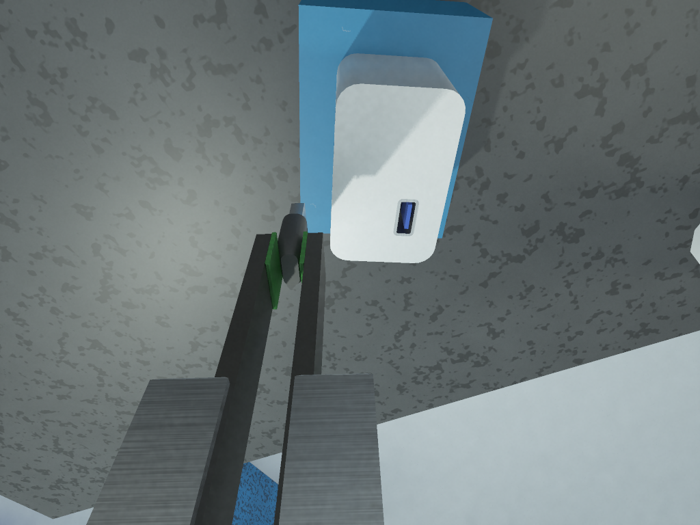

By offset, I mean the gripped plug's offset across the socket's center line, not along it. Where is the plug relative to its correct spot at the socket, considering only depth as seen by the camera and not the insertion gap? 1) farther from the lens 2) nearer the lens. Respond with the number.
2

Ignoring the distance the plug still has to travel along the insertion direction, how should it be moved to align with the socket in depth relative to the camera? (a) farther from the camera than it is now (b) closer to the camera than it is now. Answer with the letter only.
a

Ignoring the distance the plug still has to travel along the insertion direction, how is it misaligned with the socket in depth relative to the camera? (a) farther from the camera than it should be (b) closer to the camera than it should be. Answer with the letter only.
b

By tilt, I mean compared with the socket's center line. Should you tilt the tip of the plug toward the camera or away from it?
toward

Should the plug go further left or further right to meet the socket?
right

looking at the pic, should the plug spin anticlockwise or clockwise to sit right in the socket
clockwise
